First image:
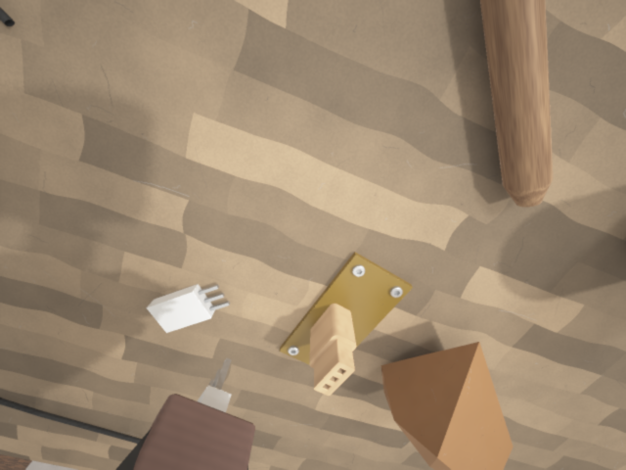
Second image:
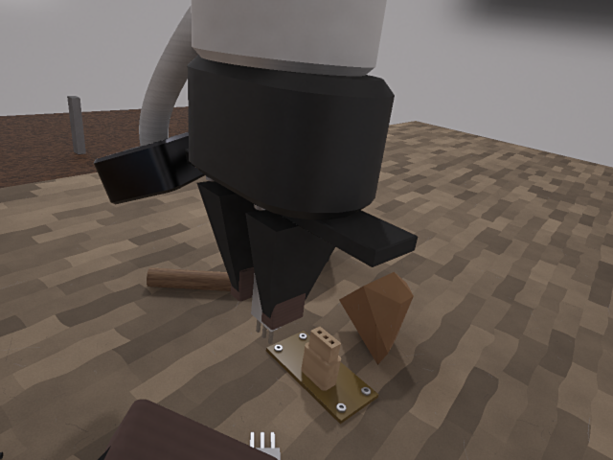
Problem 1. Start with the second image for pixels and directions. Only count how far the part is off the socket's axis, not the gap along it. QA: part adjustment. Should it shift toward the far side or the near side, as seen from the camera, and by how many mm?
Far side, 28.1 mm

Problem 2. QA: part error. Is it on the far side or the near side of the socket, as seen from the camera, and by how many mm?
Near side, 28.1 mm

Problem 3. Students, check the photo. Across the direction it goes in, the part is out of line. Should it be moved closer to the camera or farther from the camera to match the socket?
Farther

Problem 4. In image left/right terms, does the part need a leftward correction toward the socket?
No
